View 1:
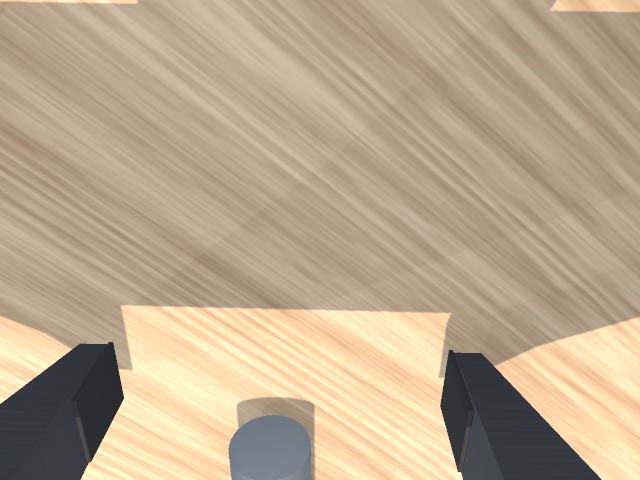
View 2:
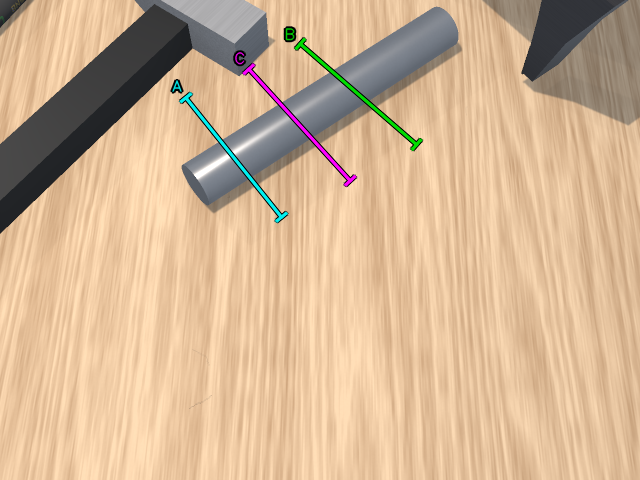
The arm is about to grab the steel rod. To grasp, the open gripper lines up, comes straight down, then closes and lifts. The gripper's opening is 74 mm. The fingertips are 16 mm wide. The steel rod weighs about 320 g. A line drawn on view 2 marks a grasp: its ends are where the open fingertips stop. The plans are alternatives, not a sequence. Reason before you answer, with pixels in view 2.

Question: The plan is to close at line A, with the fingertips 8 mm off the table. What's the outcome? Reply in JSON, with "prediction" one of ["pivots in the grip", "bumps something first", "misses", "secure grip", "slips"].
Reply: Open fingertips: (185, 97) and (281, 217)
Way in: clear.
The fingers overlap it by 12 mm from their tips.
Width at the pads: 18 mm
Once gripped, the pads press on it head-on.
Weight: about 320 g
Center of mass: (326, 101), 48 mm horizontally from the middle of where it's gripped
The pads can hold that.
Answer: {"prediction": "secure grip"}

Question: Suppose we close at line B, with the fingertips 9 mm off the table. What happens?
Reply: Open fingertips: (300, 43) and (416, 144)
Way in: clear.
The fingers overlap it by 10 mm from their tips.
Width at the pads: 20 mm
Once gripped, the pads press on it head-on.
Weight: about 320 g
Center of mass: (326, 101), 13 mm horizontally from the middle of where it's gripped
The pads can hold that.
Answer: It's held firmly, and lifts cleanly.
